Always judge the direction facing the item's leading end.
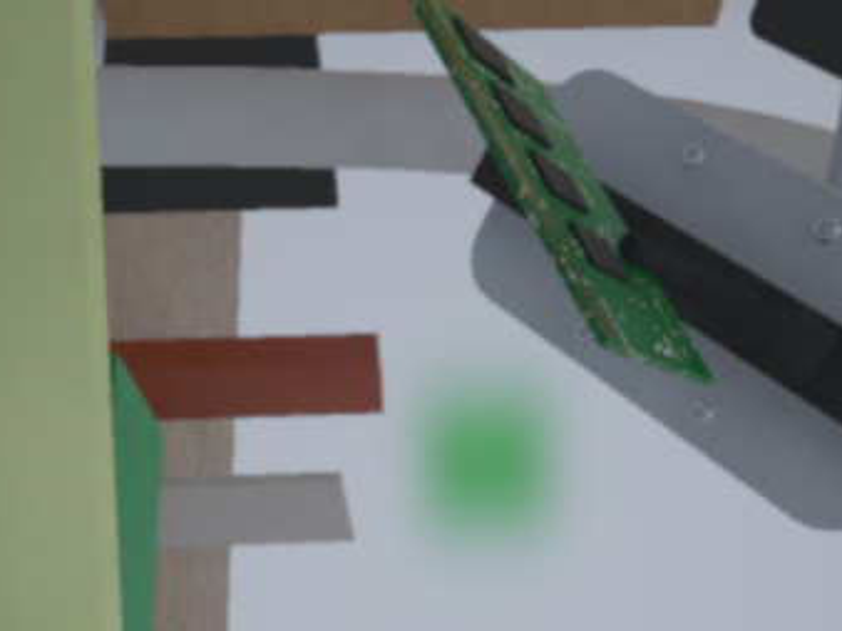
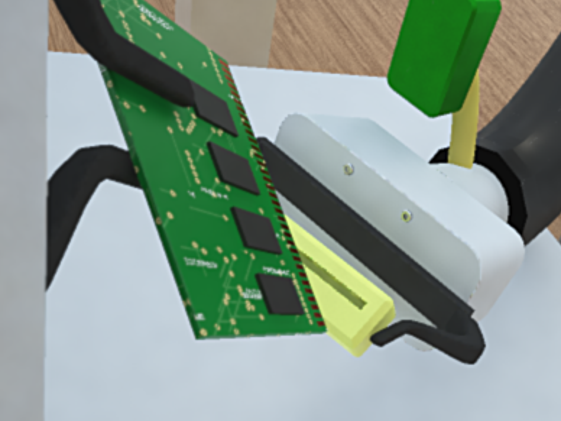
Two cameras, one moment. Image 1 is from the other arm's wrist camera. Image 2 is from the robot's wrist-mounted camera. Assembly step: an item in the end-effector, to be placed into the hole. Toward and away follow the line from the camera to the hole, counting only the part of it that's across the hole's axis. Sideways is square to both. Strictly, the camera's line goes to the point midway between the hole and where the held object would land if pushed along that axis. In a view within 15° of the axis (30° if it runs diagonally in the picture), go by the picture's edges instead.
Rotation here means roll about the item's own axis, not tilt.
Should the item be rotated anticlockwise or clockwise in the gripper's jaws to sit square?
anticlockwise
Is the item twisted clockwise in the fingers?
yes
